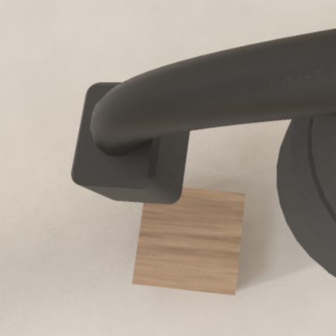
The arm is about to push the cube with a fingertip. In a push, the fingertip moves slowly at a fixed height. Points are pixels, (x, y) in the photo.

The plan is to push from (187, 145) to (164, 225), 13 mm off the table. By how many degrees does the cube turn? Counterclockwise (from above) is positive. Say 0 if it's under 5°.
29
